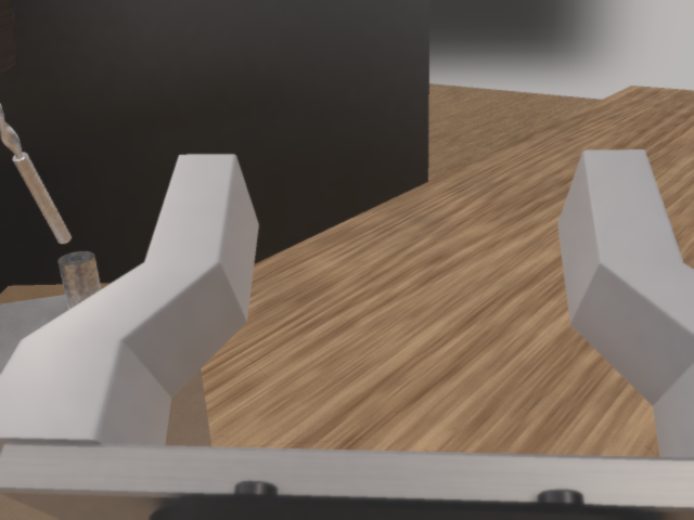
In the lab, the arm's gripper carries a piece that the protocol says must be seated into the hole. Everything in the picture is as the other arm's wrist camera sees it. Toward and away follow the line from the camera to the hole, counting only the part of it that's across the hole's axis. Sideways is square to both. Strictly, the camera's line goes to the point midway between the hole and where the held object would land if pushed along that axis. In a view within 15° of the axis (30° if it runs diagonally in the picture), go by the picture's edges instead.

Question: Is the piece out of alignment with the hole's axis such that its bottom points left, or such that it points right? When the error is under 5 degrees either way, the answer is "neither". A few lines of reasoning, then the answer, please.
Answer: Bottom at [65, 240]
30 mm back along its center line: [9, 137]
If it were straight, that would be at [39, 117]
The difference has a component of 32.9 px left
At about 4.89 px/mm, that's 32.9 / 4.89 = 6.7 mm
Its top leans asin(6.7 / 30) = 13° that way, so its bottom points right
Answer: Right
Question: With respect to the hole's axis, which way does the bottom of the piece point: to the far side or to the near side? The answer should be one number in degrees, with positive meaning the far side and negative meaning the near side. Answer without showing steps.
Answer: 17
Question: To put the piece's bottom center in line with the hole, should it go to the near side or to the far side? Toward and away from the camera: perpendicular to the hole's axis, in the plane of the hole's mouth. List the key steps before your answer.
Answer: Bottom at [65, 240], hole at [76, 258]
Gap along the axis ≈ 6.8 mm
Pushed straight in, it lands at [70, 265]
Its miss has a component of 6.1 px to the near side
Scale that way ≈ 1.45 px/mm
Offset = 6.1 / 1.45 = 4.2 mm
Answer: Far side
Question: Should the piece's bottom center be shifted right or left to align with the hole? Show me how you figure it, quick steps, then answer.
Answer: Bottom at [65, 240], hole at [76, 258]
Gap along the axis ≈ 6.8 mm
Pushed straight in, it lands at [70, 265]
Its miss has a component of 7.1 px left
Scale that way ≈ 4.27 px/mm
Offset = 7.1 / 4.27 = 1.7 mm
Answer: Right
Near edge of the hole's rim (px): [77, 260]
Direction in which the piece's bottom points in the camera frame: [0.13, 0.71, 0.69]
